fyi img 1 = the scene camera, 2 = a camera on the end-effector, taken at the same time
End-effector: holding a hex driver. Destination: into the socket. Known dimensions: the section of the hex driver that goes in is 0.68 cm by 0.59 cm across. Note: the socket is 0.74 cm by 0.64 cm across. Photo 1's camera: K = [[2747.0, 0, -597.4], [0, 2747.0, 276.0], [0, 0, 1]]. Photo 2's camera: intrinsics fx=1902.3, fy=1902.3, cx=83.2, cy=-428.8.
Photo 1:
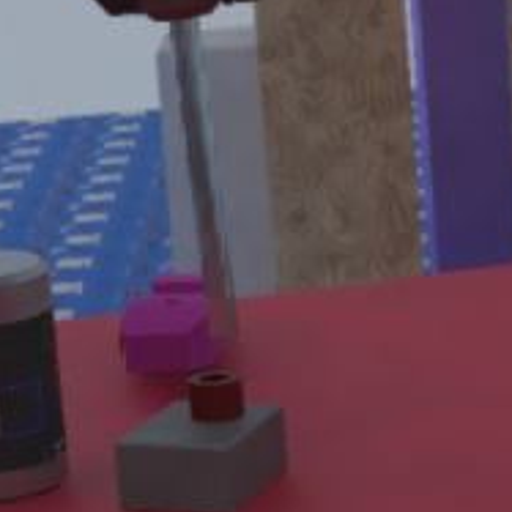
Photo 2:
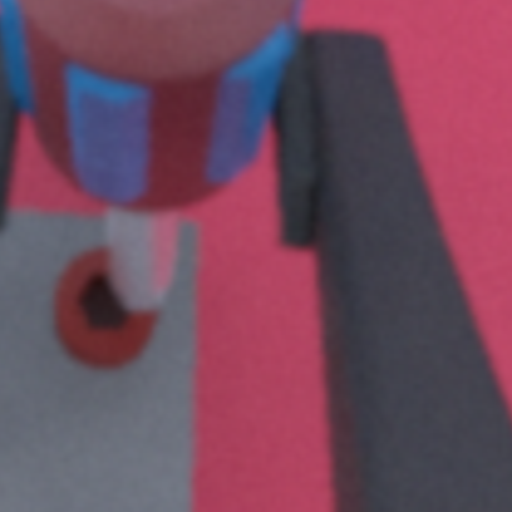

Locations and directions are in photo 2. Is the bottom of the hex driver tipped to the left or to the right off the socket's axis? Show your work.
Bottom at (140, 283)
50 mm back along its center line: (144, 177)
If it were straight, that would be at (170, 178)
The difference has a component of 25.6 px to the left
At about 10.92 px/mm, that's 25.6 / 10.92 = 2.3 mm
Its upper end leans asin(2.3 / 50) = 3° that way, so its bottom points to the right
So: right
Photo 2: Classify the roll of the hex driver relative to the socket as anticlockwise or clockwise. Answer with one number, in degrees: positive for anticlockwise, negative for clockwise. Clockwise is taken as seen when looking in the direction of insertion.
6
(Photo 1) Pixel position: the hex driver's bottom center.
(225, 337)
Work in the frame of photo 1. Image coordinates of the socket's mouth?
(214, 377)
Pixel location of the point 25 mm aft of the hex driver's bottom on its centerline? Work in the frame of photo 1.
(211, 232)
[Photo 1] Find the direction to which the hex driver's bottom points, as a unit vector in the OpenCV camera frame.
[0.18, 0.97, 0.16]
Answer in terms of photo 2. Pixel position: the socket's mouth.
(107, 301)
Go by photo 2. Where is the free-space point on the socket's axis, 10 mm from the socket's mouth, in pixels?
(110, 285)
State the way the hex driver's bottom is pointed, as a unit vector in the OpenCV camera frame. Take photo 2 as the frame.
[0.02, 0.51, 0.86]
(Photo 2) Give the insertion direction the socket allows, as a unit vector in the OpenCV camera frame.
[-0.03, 0.51, 0.86]
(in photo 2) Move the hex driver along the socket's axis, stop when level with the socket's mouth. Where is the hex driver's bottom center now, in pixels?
(136, 299)
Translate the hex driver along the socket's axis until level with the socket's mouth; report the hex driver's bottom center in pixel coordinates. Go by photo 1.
(228, 377)
